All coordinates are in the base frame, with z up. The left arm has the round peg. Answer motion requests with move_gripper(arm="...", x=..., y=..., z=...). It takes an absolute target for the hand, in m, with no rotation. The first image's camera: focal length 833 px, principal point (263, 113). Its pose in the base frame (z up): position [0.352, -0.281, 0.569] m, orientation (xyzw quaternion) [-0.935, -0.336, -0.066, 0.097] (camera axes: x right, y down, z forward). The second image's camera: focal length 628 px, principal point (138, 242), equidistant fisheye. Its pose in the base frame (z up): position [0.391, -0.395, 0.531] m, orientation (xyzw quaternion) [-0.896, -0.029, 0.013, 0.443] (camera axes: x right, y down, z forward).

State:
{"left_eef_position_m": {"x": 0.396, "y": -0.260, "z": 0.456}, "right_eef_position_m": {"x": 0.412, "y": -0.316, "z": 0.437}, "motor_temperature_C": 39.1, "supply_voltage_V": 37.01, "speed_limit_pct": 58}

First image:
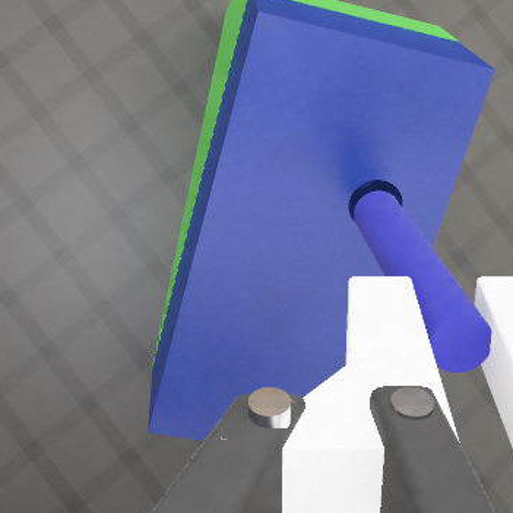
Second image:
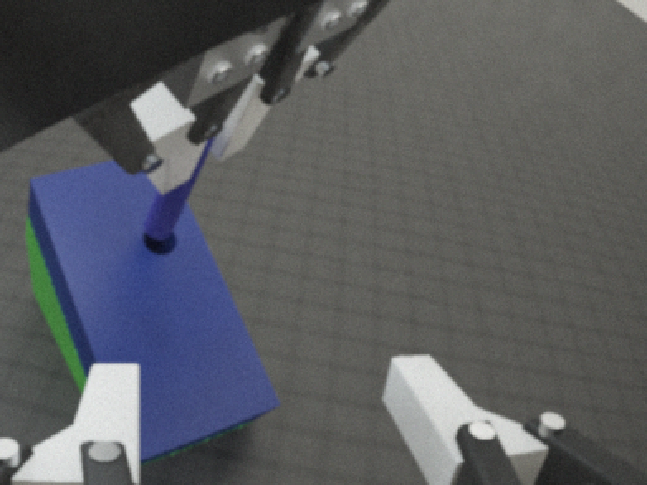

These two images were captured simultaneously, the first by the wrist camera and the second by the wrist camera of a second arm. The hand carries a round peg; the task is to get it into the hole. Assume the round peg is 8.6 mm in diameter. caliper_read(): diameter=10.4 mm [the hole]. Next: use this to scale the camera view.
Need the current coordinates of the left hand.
{"x": 0.396, "y": -0.260, "z": 0.456}

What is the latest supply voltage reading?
37.01 V

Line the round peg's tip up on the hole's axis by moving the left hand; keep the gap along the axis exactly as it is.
move_gripper(arm="left", x=0.398, y=-0.260, z=0.456)
